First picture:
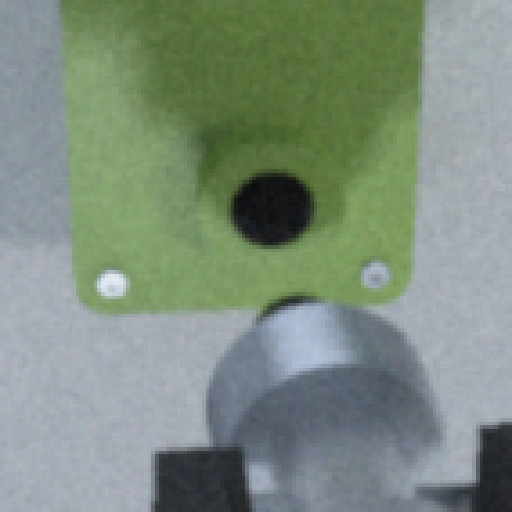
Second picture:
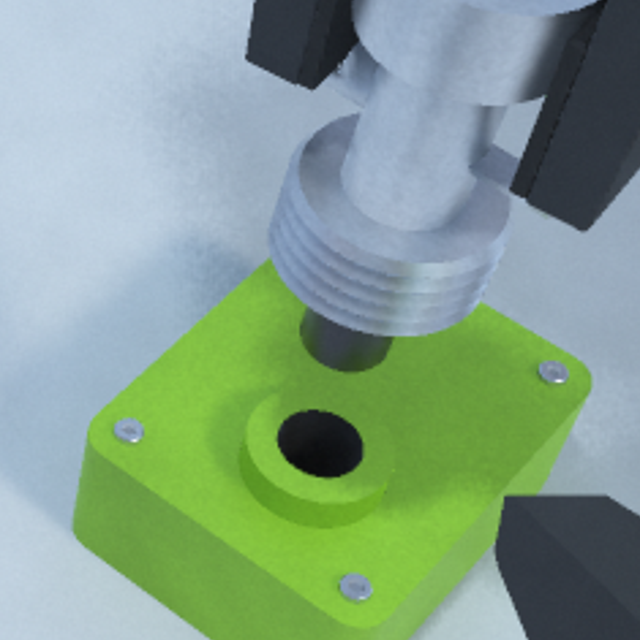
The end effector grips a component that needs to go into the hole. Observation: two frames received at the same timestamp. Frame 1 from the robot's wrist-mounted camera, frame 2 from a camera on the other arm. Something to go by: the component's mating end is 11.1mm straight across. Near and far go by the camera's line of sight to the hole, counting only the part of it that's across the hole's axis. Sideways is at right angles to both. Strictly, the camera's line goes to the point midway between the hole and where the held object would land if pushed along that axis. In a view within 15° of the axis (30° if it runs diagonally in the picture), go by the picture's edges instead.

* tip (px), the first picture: [295, 332]
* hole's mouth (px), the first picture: [272, 210]
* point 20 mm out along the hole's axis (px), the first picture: [288, 277]
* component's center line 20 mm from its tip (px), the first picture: [322, 418]
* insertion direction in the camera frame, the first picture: [-0.03, -0.52, 0.85]
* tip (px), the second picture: [343, 339]
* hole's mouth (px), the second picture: [320, 443]
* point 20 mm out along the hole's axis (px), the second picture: [351, 350]
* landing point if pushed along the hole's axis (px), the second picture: [303, 463]
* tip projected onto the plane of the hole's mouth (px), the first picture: [273, 239]
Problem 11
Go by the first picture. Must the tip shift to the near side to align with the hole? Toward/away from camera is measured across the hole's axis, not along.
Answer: yes
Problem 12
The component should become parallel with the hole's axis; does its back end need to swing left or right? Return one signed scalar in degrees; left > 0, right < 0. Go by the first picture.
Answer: 2
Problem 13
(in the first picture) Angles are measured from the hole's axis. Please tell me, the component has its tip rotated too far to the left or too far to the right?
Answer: Too far to the left.
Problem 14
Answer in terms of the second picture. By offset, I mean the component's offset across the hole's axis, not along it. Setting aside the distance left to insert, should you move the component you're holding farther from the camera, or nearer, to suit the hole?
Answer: Farther
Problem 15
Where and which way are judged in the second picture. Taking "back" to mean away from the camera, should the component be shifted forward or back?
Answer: back
